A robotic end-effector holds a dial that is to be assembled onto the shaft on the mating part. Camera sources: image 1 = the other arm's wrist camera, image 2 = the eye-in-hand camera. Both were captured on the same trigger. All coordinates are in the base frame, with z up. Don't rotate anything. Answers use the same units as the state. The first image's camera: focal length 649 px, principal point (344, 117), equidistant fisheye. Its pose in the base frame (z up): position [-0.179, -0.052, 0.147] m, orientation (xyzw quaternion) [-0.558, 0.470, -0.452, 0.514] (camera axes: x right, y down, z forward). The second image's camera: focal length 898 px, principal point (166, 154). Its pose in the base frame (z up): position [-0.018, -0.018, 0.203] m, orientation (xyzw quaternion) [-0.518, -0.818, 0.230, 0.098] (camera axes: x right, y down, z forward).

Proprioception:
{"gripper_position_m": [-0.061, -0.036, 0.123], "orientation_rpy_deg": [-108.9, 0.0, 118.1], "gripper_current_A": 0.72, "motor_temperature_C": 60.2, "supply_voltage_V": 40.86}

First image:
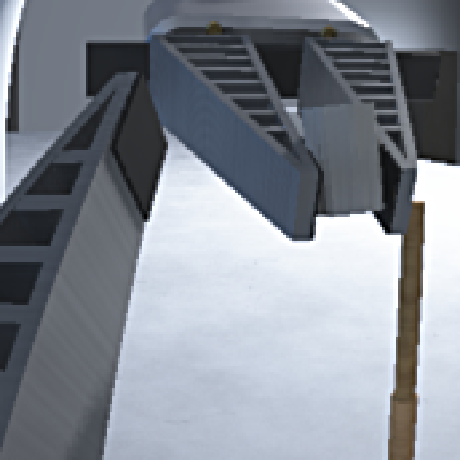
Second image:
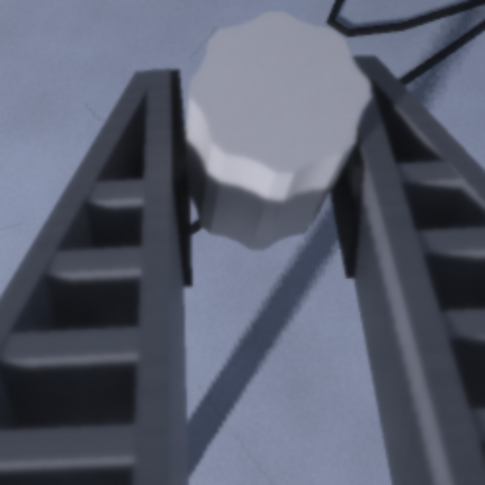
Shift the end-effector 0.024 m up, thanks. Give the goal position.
[-0.061, -0.036, 0.147]
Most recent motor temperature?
60.2 C
